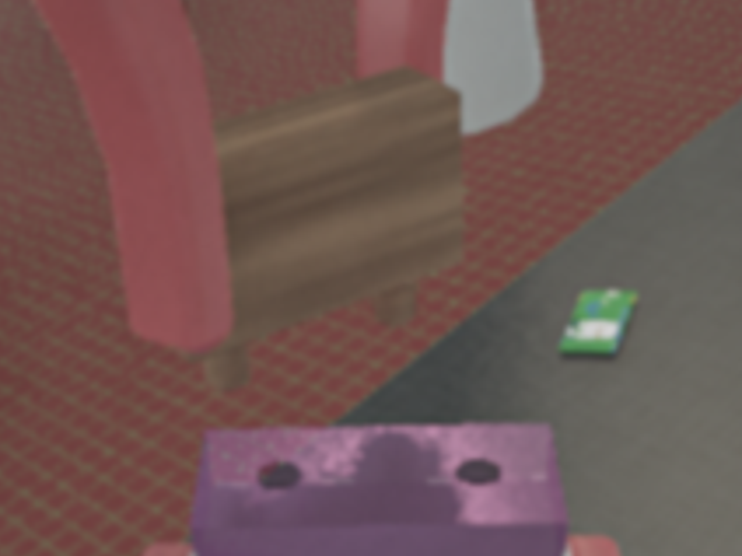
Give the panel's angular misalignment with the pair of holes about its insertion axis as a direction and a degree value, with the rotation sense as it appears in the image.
anticlockwise 32.7 deg
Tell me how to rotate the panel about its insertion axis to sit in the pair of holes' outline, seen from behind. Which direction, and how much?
Clockwise, 32.7 degrees
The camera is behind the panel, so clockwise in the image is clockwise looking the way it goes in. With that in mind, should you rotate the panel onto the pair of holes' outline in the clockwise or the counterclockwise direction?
Rotate it in the clockwise direction.
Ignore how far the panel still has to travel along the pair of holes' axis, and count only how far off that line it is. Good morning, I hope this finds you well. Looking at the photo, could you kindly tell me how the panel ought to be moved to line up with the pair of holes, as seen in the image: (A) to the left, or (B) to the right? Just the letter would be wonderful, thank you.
B
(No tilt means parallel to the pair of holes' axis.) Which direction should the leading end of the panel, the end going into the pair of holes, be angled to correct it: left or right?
left
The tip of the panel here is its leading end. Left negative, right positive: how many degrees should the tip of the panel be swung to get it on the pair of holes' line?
-2.1°
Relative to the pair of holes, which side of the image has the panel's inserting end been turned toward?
Right
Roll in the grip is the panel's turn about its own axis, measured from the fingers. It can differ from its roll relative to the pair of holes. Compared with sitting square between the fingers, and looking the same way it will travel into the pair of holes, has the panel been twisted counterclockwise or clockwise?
clockwise
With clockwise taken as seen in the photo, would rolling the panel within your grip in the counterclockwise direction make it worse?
No
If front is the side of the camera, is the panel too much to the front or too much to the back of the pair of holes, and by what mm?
Too much to the back, 11.6 mm.
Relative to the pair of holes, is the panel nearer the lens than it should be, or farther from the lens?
Farther
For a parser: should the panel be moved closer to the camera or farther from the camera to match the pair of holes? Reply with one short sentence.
It should be moved closer to the camera.
